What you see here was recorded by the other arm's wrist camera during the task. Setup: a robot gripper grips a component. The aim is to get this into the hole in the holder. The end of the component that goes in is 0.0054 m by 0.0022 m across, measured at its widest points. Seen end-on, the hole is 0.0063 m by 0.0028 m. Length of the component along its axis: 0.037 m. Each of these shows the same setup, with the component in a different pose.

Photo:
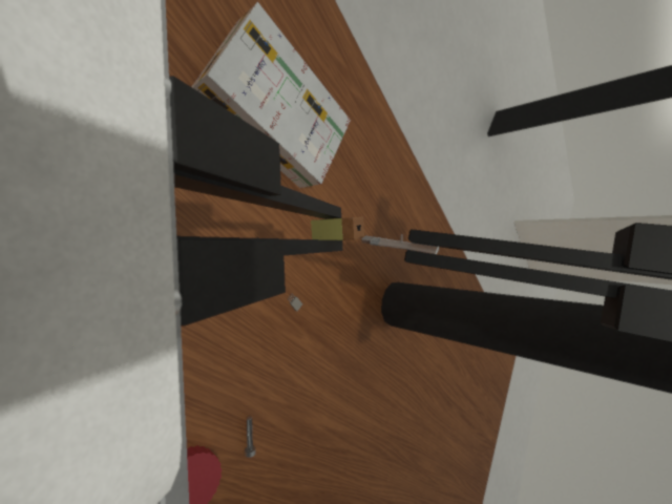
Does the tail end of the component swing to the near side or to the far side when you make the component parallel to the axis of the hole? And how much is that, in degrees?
Far side, 2.3°

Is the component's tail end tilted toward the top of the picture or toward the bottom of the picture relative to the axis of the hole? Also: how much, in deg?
Down, 9.5°

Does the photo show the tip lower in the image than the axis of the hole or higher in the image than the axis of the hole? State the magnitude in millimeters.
Lower, 6.0 mm
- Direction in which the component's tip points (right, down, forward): [-0.88, -0.15, 0.45]

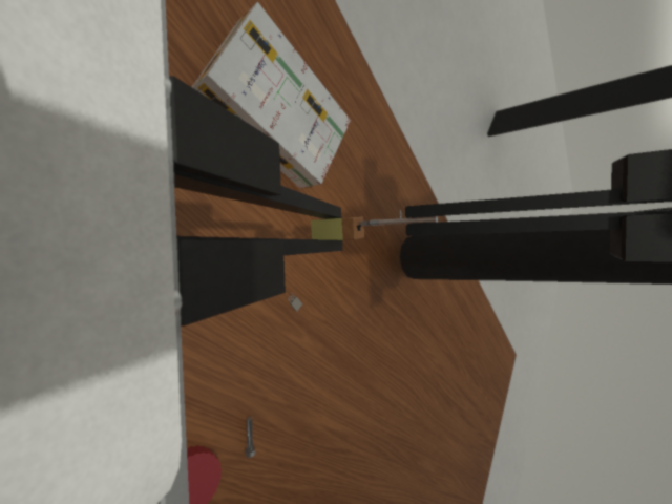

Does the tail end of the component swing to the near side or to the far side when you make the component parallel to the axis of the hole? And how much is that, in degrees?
Near side, 0.8°

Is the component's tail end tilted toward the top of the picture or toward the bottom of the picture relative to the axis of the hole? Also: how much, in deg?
0.0°

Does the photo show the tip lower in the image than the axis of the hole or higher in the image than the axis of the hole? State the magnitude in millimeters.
Higher, 2.1 mm
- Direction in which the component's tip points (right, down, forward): [-0.91, 0.02, 0.42]

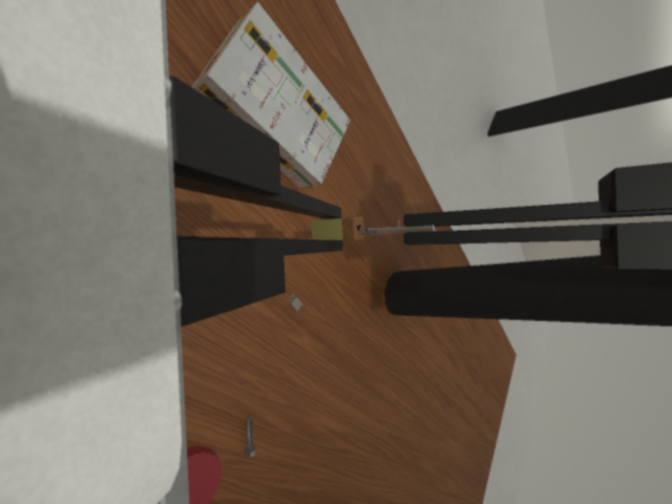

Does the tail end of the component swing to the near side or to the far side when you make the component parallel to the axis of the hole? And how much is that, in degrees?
0.0°

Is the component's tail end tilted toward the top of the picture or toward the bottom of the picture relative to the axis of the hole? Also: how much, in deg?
0.0°

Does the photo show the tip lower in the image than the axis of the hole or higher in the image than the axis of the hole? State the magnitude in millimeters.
Lower, 2.1 mm
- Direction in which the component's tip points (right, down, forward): [-0.90, 0.02, 0.43]

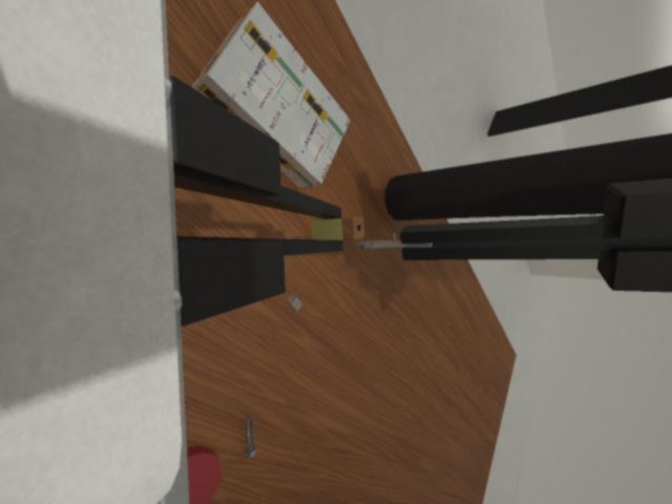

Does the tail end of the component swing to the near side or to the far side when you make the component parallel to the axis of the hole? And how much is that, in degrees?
Far side, 1.7°

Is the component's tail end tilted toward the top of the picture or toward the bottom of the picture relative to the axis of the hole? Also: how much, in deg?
Up, 0.1°

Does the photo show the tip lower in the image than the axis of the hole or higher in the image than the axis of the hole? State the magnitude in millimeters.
Lower, 8.8 mm
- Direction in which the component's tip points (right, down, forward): [-0.89, 0.02, 0.46]
